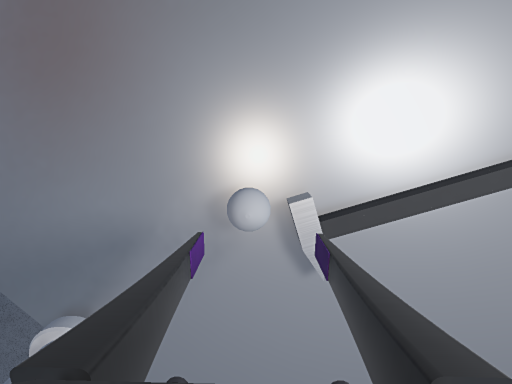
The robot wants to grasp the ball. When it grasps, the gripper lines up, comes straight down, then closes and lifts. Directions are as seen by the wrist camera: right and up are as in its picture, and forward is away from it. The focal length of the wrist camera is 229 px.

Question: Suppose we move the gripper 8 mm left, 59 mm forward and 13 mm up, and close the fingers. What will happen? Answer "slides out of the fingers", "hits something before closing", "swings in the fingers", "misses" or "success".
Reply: success
